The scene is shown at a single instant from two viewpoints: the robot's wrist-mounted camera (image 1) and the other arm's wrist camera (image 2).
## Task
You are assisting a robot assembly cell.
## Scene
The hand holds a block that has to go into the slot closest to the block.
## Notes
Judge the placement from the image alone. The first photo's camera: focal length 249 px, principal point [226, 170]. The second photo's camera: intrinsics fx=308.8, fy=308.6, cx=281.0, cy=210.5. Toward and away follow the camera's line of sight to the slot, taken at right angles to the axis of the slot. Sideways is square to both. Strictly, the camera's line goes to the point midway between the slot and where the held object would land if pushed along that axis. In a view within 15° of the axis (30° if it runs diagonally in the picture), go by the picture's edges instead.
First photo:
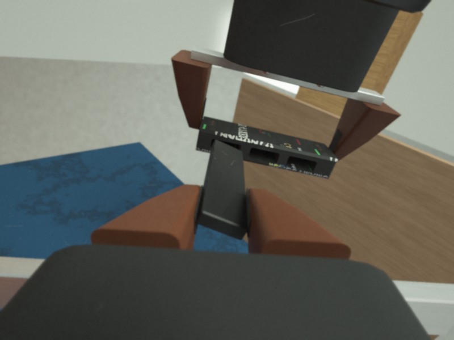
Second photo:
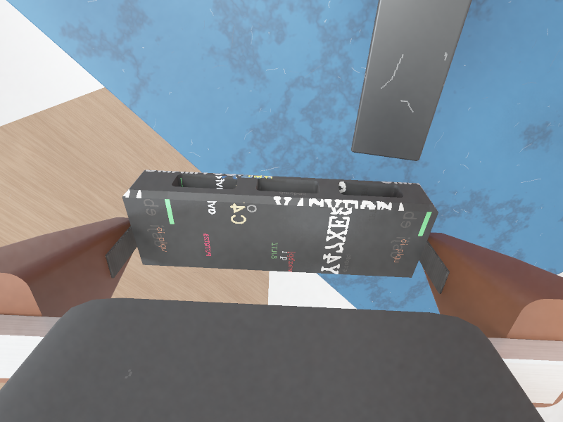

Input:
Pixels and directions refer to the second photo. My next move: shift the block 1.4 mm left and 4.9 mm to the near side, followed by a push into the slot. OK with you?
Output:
No. That move goes the wrong way. Roll the block 12.7 degrees counterclockwise, as seen from its rear end. Move the block 1.4 mm left and 4.9 mm to the far side. Then push it straight in.

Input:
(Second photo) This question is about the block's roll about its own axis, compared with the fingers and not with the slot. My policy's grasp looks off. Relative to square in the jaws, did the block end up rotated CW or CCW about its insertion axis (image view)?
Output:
CW

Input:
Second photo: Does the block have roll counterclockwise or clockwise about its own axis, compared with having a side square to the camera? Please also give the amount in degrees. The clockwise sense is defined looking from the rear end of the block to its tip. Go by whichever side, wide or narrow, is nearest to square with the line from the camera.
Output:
Counterclockwise, 6.6 degrees
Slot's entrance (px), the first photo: [225, 147]
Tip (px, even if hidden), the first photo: [226, 149]
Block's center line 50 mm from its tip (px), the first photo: [224, 192]
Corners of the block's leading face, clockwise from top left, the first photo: [215, 139], [241, 151], [237, 158], [212, 147]
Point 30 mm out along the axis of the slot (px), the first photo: [224, 166]
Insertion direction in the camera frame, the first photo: [0.02, -0.46, 0.89]
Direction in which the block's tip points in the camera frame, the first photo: [0.02, -0.46, 0.89]
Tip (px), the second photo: [383, 152]
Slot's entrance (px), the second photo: [369, 189]
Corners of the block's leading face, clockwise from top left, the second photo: [353, 145], [415, 153], [417, 161], [352, 152]
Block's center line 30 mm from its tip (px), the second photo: [413, 36]
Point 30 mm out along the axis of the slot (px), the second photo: [392, 97]
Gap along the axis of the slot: 15.7 mm
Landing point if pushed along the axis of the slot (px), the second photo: [372, 197]
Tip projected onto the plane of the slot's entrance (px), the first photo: [227, 140]
